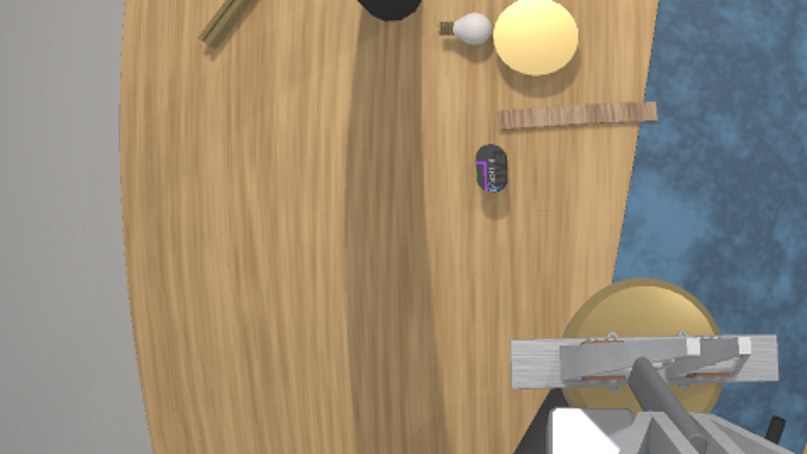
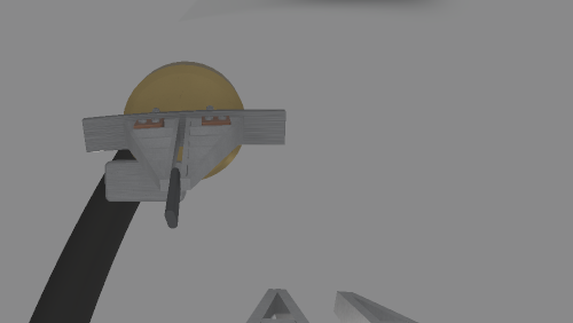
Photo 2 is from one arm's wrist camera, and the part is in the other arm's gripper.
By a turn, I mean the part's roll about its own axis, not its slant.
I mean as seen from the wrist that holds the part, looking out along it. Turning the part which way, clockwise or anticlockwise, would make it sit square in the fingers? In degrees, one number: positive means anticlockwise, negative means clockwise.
13

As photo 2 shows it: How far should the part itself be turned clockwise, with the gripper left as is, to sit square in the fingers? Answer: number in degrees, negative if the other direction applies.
13

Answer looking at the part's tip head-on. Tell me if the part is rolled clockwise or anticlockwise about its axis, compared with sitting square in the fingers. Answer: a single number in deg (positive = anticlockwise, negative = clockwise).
13

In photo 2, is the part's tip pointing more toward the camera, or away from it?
toward

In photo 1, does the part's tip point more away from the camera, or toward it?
away

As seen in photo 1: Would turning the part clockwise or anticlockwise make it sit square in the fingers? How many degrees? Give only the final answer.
13 deg anticlockwise
